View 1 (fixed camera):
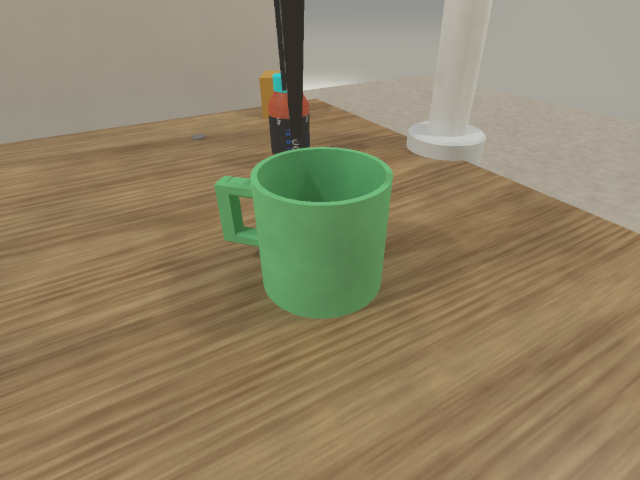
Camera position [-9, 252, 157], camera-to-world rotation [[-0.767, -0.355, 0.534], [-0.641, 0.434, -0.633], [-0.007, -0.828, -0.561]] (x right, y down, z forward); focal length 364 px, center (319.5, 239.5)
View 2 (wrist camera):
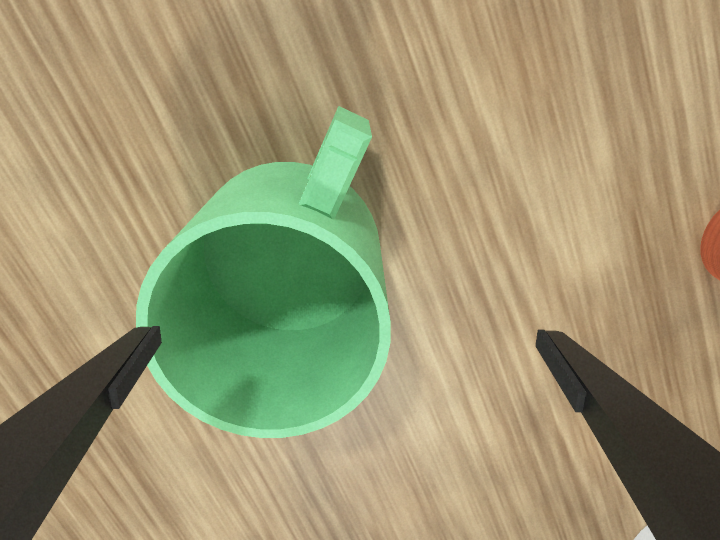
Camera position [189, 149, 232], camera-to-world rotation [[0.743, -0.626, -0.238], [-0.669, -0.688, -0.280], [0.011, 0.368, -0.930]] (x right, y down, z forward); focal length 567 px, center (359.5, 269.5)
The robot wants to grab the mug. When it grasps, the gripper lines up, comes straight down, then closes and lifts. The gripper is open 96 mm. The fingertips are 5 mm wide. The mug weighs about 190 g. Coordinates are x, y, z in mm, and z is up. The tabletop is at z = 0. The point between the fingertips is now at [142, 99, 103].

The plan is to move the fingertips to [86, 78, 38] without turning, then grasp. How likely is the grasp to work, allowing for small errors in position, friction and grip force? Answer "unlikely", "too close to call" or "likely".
unlikely
